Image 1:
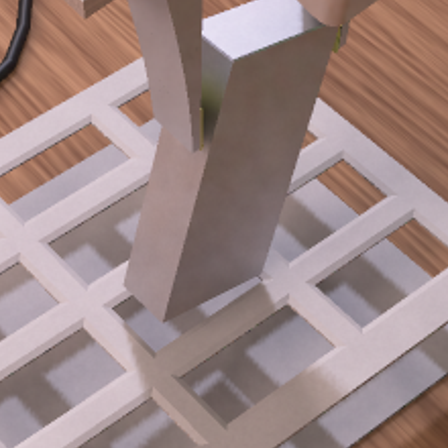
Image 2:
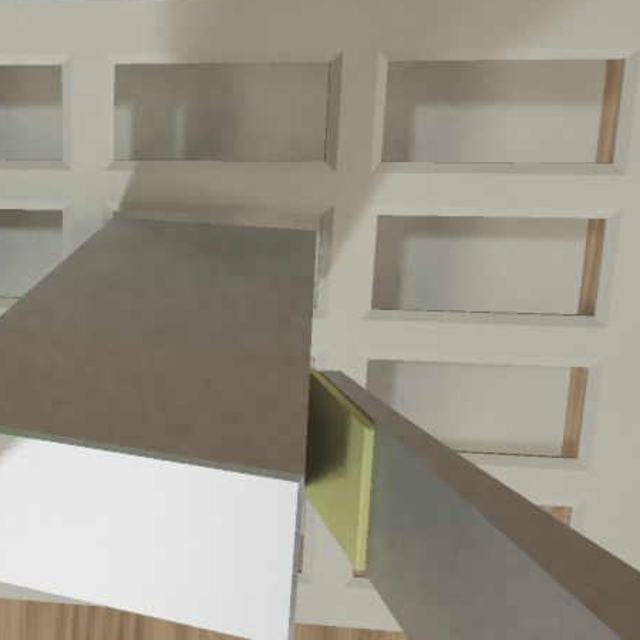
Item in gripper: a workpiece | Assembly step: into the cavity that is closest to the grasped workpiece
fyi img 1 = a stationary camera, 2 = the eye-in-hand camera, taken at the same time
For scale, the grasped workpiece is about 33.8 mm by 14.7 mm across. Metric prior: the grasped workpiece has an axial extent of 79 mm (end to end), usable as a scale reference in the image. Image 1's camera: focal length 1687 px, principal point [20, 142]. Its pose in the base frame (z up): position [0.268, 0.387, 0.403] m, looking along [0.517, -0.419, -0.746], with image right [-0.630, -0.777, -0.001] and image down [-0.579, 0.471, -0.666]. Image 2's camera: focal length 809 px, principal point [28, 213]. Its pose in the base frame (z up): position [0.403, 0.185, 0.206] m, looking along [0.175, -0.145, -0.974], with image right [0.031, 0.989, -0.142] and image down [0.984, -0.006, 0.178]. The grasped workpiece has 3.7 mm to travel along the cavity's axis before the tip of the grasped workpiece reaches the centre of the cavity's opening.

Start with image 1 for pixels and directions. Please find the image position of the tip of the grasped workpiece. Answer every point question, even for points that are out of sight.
[192, 281]
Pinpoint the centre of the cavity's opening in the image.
[188, 292]
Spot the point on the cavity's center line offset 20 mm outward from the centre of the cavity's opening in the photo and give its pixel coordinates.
[194, 242]
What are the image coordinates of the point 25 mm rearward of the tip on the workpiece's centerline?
[213, 206]
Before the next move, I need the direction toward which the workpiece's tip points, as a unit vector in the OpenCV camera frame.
[-0.14, 0.77, 0.63]
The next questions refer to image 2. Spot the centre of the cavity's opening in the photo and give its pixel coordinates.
[214, 259]
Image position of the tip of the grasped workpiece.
[209, 264]
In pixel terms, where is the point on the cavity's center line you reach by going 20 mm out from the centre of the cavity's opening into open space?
[225, 290]
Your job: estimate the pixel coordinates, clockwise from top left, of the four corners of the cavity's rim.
[112, 211], [323, 214], [317, 309], [111, 302]
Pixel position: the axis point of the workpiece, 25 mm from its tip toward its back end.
[186, 311]
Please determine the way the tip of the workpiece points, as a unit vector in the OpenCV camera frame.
[0.34, -0.21, 0.92]
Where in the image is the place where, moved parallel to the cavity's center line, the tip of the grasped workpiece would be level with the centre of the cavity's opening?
[207, 259]
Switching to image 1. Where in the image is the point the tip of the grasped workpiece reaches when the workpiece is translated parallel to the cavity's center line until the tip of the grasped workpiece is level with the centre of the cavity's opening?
[191, 290]
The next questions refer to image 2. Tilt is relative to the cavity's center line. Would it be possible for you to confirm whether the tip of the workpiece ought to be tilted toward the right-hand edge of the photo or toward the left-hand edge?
It ought to be tilted toward the left-hand edge.
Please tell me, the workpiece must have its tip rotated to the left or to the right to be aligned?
To the left.
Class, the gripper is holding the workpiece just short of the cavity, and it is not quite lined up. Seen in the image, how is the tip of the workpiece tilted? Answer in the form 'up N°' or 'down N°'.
up 2°
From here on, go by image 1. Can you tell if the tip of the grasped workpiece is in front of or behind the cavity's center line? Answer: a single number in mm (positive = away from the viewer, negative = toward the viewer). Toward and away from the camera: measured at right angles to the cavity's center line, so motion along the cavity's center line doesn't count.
1
